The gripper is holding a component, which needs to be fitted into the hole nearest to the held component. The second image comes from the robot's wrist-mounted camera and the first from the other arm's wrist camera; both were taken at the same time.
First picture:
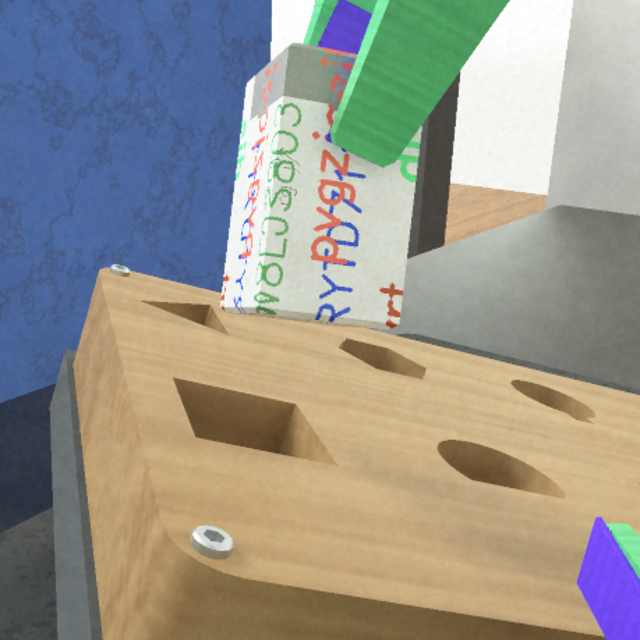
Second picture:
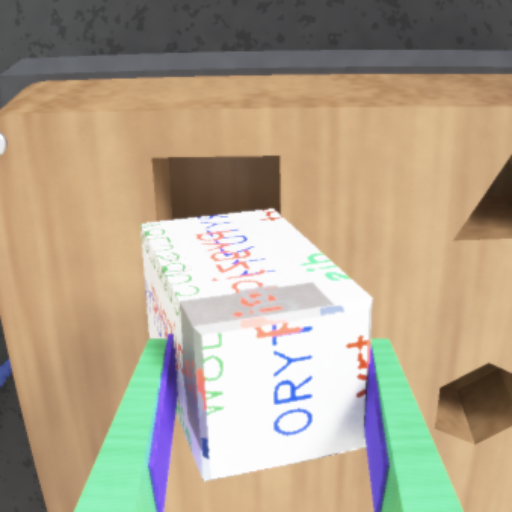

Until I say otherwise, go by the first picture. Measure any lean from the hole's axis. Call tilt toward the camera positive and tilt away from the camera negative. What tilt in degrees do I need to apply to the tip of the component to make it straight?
-15°
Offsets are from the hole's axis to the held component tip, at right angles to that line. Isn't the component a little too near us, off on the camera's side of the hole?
No
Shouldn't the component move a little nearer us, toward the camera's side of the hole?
Yes
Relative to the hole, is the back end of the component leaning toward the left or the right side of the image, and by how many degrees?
Toward the left side, 12 degrees
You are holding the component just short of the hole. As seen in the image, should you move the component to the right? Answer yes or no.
No
